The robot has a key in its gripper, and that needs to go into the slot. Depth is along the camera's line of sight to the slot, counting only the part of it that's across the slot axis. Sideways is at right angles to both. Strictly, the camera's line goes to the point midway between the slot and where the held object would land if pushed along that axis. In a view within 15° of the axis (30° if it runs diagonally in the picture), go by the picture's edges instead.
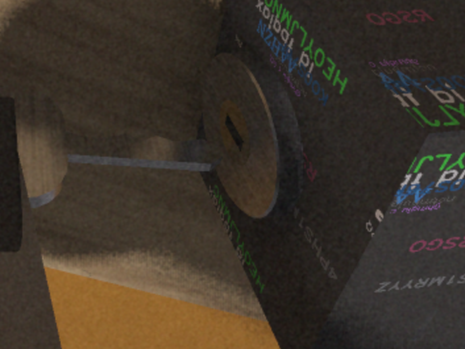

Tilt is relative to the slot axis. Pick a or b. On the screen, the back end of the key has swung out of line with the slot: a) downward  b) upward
b
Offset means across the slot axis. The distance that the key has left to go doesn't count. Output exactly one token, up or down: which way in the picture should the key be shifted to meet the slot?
up
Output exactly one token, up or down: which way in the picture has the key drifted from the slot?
down
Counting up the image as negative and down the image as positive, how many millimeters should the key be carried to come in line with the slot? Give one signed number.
-4 mm
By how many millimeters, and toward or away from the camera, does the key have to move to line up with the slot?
6 mm toward the camera.
